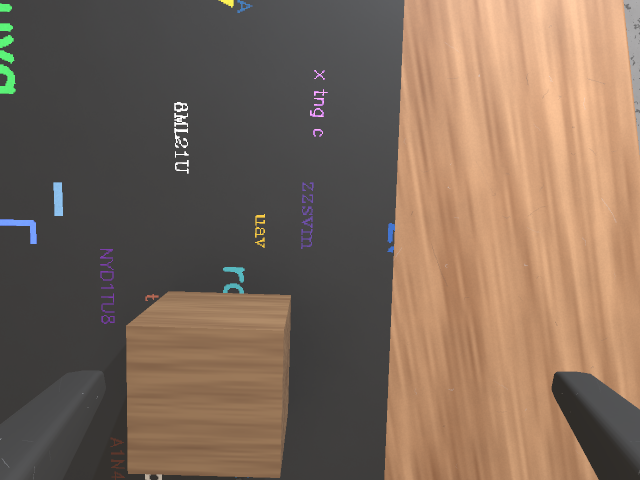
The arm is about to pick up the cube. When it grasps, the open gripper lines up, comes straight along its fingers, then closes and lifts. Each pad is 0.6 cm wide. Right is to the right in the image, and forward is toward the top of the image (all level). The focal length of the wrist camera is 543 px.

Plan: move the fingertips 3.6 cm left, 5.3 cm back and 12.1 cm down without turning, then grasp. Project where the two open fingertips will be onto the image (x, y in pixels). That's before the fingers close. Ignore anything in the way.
[136, 392] and [339, 392]

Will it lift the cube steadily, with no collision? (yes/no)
yes
